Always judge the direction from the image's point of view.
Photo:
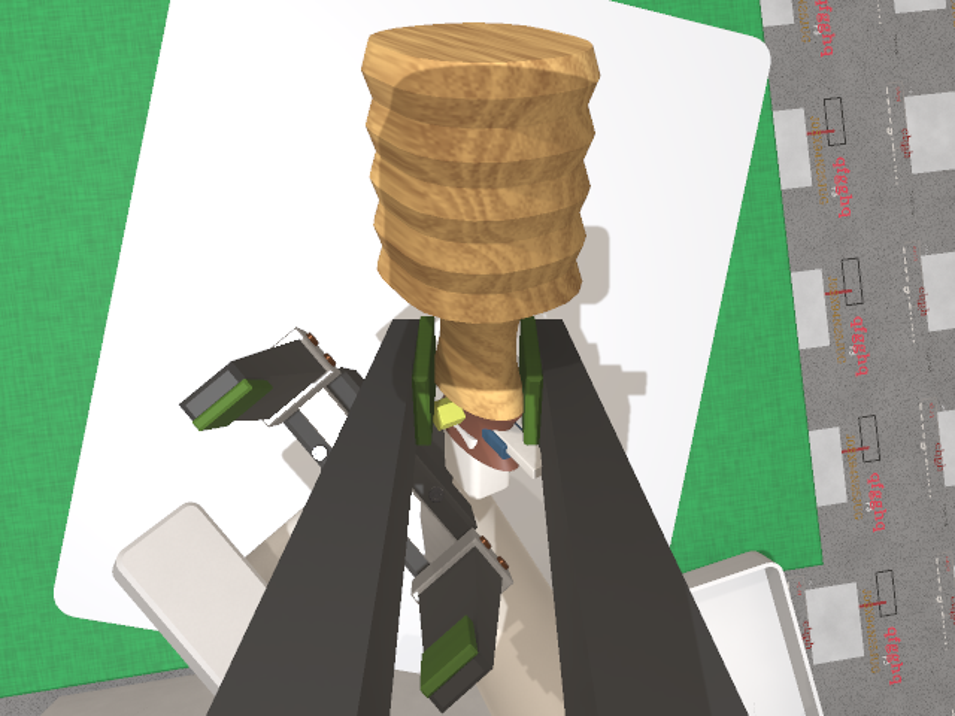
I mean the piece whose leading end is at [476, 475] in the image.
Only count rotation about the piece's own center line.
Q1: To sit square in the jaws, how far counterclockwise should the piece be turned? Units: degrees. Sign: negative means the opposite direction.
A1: -31
